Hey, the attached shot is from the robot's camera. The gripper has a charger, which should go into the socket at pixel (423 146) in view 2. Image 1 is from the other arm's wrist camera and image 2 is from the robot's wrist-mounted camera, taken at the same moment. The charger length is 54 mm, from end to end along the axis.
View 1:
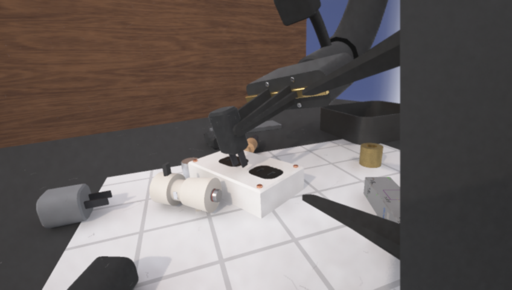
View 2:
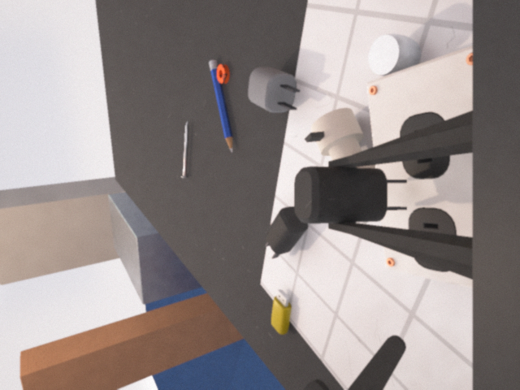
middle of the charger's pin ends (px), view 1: x=240, y=165
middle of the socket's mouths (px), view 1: x=233, y=160
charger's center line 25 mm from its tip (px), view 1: x=232, y=140
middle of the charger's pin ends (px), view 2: x=402, y=194
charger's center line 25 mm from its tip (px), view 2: x=358, y=194
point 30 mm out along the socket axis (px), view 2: x=378, y=152
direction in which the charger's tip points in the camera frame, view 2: [0.94, 0.00, 0.35]
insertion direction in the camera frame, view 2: [0.85, -0.15, 0.50]
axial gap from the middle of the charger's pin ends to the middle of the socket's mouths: 3.9 mm
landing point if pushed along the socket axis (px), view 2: x=407, y=193
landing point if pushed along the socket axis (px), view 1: x=240, y=169

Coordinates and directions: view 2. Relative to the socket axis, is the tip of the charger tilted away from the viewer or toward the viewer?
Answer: toward

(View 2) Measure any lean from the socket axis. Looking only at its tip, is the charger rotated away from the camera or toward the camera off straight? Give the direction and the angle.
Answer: Toward the camera, 9°

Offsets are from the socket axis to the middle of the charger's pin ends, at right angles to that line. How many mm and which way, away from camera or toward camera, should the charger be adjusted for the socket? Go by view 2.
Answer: 12.7 mm toward the camera.

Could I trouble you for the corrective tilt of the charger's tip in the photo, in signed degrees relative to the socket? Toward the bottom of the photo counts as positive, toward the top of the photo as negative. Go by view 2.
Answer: -9°
